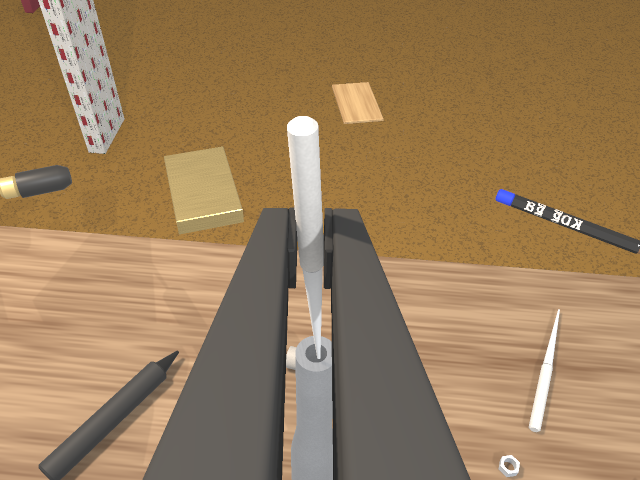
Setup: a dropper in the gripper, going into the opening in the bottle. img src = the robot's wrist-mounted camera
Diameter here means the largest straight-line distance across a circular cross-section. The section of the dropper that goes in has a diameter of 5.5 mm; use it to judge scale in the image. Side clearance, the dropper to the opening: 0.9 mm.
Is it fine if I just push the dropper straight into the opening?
No. Tilt the dropper's upper end 3° right, pivoting on its tip. Move the dropper 1 mm left and 3 mm away from the camera. Then push it straight in.
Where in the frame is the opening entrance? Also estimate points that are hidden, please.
[316, 353]
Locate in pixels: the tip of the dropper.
[318, 357]
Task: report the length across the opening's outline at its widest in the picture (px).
22 px
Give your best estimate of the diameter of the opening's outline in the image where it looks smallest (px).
19 px
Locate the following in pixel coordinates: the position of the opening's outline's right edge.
[327, 353]
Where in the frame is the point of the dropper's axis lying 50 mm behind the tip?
[311, 257]
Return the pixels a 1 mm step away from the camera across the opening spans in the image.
2.6
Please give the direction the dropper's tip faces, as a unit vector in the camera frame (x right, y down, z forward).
[0.03, 0.67, 0.75]
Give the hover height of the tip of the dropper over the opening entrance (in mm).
2 mm
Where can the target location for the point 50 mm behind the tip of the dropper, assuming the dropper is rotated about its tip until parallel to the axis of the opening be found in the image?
[322, 253]
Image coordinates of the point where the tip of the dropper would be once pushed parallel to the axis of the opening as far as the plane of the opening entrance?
[318, 361]
